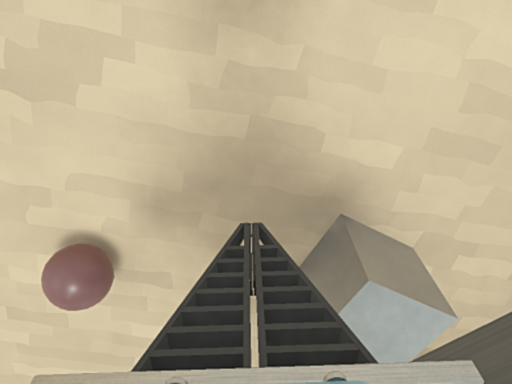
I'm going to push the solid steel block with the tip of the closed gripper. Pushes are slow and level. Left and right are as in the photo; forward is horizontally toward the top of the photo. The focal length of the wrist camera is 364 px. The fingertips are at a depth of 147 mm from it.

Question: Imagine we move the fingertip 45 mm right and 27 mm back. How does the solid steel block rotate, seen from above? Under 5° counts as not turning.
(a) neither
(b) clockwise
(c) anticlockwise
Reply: b

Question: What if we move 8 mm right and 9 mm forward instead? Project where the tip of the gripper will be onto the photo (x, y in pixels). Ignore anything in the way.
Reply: [272, 211]

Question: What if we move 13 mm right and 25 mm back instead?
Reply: [280, 274]
